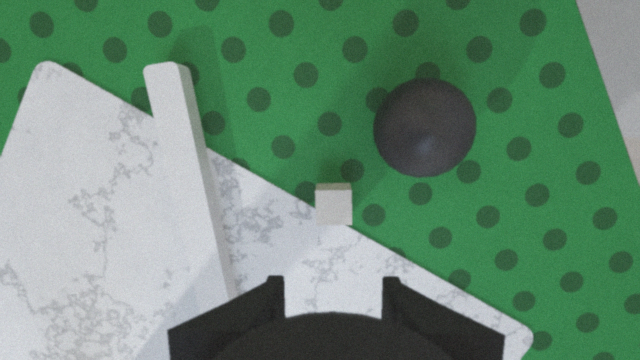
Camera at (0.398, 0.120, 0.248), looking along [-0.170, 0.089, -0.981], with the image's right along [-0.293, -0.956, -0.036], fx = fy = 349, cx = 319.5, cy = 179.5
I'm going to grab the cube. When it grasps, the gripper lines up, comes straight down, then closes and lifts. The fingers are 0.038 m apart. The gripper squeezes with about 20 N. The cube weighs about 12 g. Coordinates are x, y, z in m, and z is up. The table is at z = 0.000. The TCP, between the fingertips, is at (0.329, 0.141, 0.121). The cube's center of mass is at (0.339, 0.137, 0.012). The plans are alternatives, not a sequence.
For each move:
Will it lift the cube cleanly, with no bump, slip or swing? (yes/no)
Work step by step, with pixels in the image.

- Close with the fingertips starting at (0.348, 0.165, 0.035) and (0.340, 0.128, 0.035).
Open fingertips: (286, 211) and (346, 206)
Their height above the table: 0.035 m
Way in: clear.
Between the pads: nothing. They close 0.011 m short of it.
Answer: no

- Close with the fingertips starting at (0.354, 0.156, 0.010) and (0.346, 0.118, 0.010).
Open fingertips: (302, 190) and (356, 185)
Their height above the table: 0.010 m
Way in: clear.
The fingers overlap it by 0.014 m from their tips.
Width at the pads: 0.023 m
Once gripped, the pads press on it head-on.
Weight: about 12 g
Center of mass: (333, 203), 0.009 m horizontally from the middle of where it's gripped
The pads can hold that.
Answer: yes

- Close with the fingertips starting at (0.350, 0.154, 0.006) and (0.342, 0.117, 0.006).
Open fingertips: (306, 192) and (359, 189)
Their height above the table: 0.006 m
Way in: clear.
The fingers overlap it by 0.018 m from their tips.
Width at the pads: 0.024 m
Once gripped, the pads press on it head-on.
Weight: about 12 g
Center of mass: (333, 203), 0.008 m horizontally from the middle of where it's gripped
The pads can hold that.
Answer: yes

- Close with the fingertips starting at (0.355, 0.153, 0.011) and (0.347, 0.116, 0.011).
Open fingertips: (305, 187) and (360, 183)
Their height above the table: 0.011 m
Way in: clear.
The fingers overlap it by 0.013 m from their tips.
Width at the pads: 0.024 m
Once gripped, the pads press on it head-on.
Weight: about 12 g
Center of mass: (333, 203), 0.010 m horizontally from the middle of where it's gripped
The pads can hold that.
Answer: yes

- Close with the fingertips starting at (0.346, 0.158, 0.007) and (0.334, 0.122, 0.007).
Open fingertips: (302, 200) and (356, 201)
Their height above the table: 0.007 m
Way in: clear.
The fingers overlap it by 0.017 m from their tips.
Width at the pads: 0.023 m
Once gripped, the pads press on it head-on.
Weight: about 12 g
Center of mass: (333, 203), 0.000 m horizontally from the middle of where it's gripped
The pads can hold that.
Answer: yes
